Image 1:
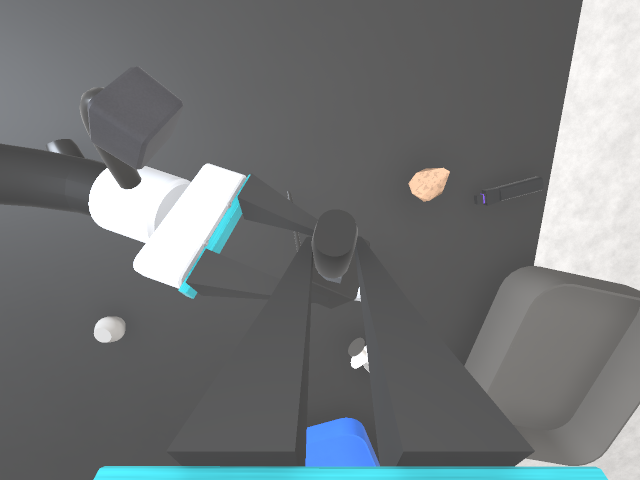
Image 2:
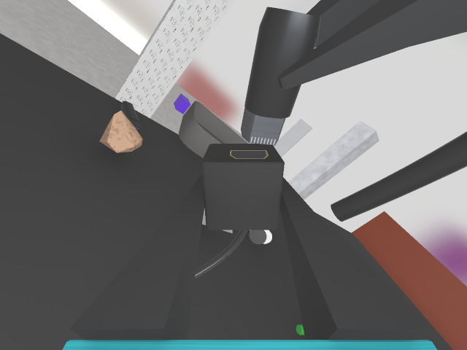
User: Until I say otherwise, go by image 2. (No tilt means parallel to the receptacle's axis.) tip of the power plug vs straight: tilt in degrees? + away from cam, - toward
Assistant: +15°
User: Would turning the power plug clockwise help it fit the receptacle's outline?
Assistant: Yes.
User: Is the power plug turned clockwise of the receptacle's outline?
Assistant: No.
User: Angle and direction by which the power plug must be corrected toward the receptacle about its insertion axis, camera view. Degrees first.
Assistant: 5° clockwise
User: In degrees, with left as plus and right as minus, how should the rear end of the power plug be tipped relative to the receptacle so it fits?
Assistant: +10°
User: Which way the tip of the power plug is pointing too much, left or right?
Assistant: It points too much to the left.
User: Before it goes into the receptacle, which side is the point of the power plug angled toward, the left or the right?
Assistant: It's angled toward the left.
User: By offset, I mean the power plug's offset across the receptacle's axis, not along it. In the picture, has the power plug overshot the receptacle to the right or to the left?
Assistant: It has overshot to the right.
